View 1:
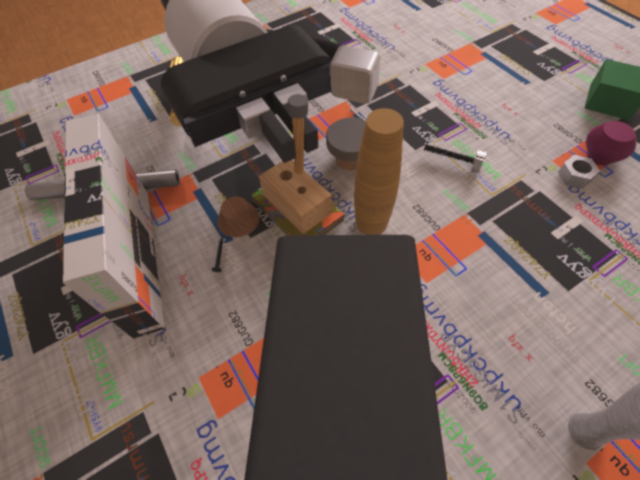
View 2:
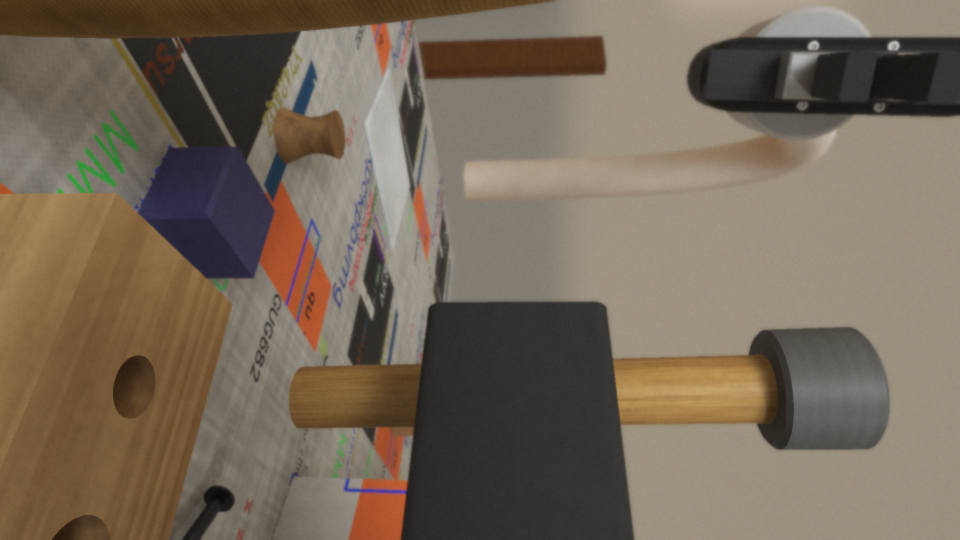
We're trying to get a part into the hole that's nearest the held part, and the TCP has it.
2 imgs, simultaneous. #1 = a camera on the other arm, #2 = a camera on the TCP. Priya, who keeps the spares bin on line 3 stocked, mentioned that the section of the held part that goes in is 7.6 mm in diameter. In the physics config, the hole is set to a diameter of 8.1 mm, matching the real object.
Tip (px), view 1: (299, 170)
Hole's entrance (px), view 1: (301, 190)
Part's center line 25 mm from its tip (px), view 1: (298, 146)
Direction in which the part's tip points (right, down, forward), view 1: [-0.03, 0.56, 0.83]
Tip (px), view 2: (302, 397)
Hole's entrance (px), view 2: (135, 386)
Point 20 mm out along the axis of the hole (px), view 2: (284, 389)
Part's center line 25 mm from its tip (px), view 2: (501, 393)
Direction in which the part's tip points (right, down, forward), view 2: [-0.99, 0.05, 0.13]
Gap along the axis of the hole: 23 mm
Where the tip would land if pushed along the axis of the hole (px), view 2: (132, 393)
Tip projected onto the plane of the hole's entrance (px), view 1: (301, 189)
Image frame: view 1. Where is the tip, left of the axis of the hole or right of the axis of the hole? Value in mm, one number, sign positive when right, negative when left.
0
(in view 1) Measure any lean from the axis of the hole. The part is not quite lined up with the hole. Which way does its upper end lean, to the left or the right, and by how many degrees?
To the right, 4°
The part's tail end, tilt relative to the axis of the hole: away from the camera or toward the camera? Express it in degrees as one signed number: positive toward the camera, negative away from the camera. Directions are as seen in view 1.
-1
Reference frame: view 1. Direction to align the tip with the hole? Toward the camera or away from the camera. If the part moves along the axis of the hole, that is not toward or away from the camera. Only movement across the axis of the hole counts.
Toward
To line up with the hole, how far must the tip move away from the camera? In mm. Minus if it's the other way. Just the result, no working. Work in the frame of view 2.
0
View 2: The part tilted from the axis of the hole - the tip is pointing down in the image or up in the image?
Down
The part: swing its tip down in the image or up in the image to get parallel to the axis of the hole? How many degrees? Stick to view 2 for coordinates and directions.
Up, 2 degrees
